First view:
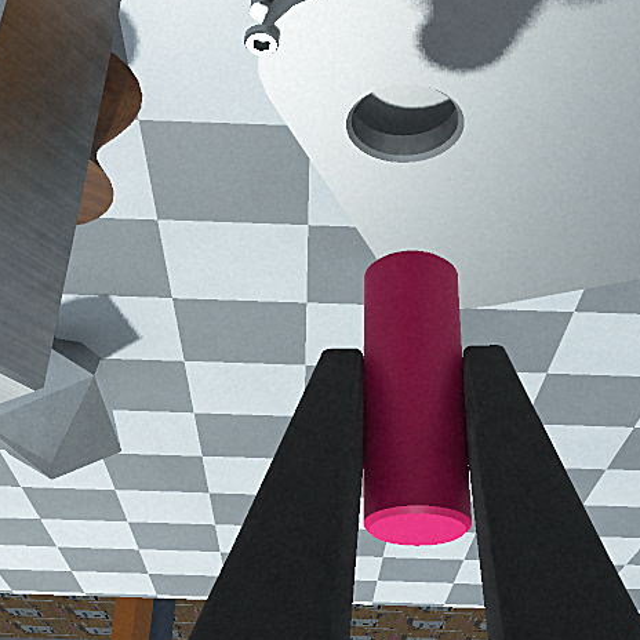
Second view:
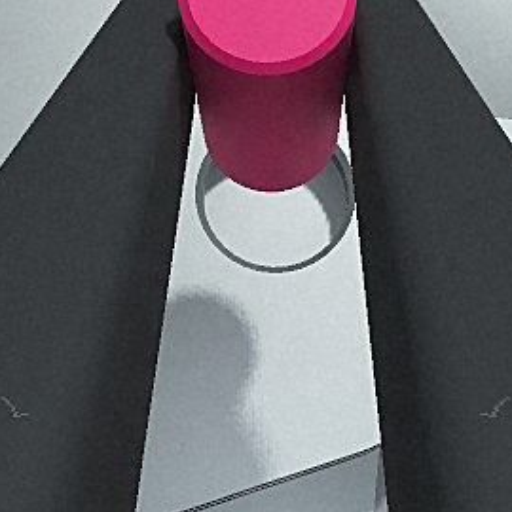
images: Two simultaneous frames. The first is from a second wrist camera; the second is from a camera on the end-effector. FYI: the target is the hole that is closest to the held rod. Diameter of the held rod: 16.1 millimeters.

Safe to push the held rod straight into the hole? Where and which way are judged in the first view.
Yes. It's lined up and straight, so push it straight in.
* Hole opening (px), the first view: (404, 125)
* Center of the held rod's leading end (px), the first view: (410, 273)
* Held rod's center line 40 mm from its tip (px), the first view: (416, 497)
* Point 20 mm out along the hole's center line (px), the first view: (407, 209)
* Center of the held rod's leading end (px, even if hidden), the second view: (271, 127)
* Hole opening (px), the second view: (275, 192)
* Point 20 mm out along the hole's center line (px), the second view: (274, 155)
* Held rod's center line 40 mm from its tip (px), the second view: (267, 6)
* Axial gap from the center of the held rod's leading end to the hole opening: 33.9 mm
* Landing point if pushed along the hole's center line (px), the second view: (272, 194)
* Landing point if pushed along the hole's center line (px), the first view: (406, 124)

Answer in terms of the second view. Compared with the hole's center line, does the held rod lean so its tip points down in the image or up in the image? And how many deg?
0°

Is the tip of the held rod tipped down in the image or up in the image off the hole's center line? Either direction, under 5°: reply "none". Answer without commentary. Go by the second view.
none
